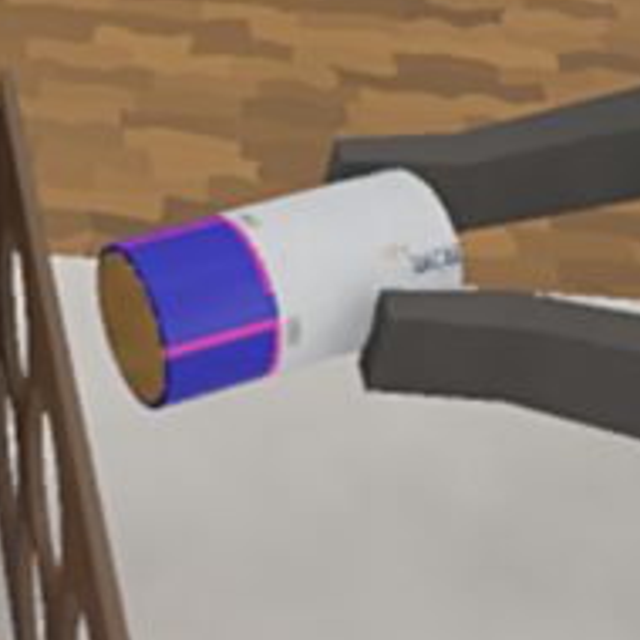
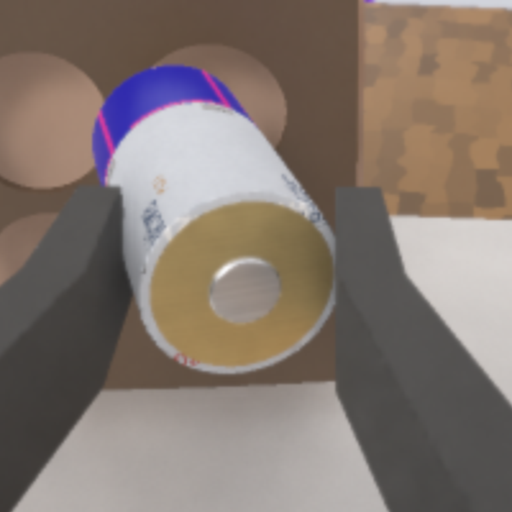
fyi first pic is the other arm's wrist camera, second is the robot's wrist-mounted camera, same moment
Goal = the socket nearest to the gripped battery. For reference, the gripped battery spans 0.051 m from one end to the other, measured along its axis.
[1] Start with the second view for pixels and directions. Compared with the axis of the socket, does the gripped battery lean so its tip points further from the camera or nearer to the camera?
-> Further
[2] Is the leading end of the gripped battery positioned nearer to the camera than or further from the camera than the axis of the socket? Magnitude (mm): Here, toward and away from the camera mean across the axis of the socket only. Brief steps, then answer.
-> The second view: tip at (169, 138), socket at (209, 118)
The first view: tip at (128, 327), socket at (27, 314)
Let g be the gap along the axis, d the offset away from the second view's camera, and s the offset to the right in the second view
s ≈ -6.6 mm
In the second view it looks 3.8 mm out along the axis: 0.38 g + 0.92 d + 0.04 s = 3.8
In the first view it looks 15.1 mm out along the axis: 0.99 g - 0.08 d - 0.1 s = 15.1
Solving: g = 14.5 mm, d = -1.6 mm
Answer: 1.6 mm nearer
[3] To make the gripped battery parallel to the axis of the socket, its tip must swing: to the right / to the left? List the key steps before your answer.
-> Tip at (169, 138)
50 mm back along its center line: (243, 287)
If it were straight, that would be at (146, 303)
The difference has a component of 95.5 px to the right
At about 8.18 px/mm, that's 95.5 / 8.18 = 11.7 mm
Its rear end leans asin(11.7 / 50) = 14° that way, so its tip points to the left
Answer: Right
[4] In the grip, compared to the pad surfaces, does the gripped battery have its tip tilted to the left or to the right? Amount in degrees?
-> 19 degrees left
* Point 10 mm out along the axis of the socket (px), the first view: (91, 309)
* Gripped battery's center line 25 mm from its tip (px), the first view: (275, 286)
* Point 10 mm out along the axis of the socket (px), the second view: (208, 140)
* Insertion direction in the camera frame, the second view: [-0.10, -0.39, 0.92]
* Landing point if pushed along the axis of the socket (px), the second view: (173, 106)
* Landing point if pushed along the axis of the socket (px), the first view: (34, 334)
